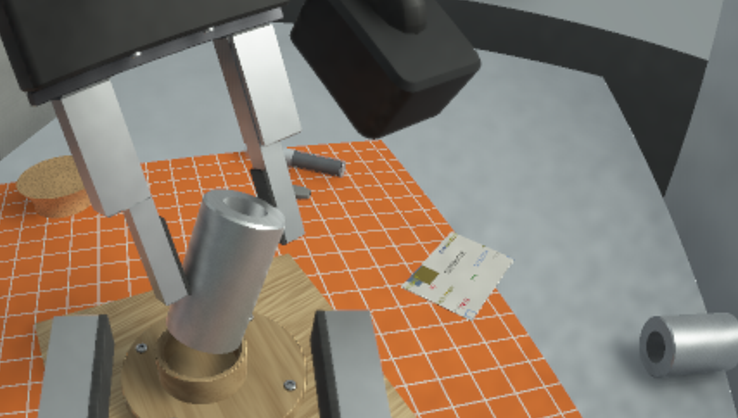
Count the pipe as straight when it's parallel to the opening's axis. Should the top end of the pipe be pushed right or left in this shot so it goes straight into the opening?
Left.
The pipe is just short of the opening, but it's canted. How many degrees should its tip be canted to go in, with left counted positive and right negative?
-20°
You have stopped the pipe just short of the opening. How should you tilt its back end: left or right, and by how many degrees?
Left, 20°
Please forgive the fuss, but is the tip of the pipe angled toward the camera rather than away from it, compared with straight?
Yes
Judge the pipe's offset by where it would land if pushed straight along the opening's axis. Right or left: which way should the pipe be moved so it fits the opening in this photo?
left
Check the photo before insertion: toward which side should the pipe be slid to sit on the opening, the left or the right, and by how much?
The left, 2 mm
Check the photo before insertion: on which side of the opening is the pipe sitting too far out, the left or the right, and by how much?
The right, 2 mm
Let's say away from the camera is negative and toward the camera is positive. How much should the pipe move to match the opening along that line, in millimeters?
-5 mm
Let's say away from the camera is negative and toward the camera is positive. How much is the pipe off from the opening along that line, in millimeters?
+5 mm
